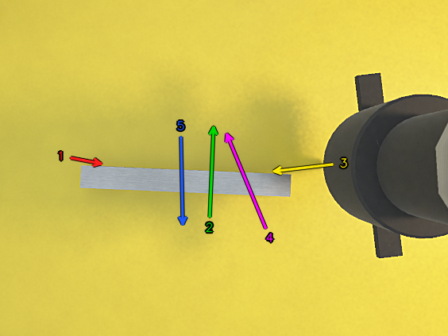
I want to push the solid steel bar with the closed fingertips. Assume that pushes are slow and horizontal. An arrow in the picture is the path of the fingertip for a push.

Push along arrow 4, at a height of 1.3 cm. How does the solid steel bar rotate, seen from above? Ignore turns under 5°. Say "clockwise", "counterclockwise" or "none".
counterclockwise
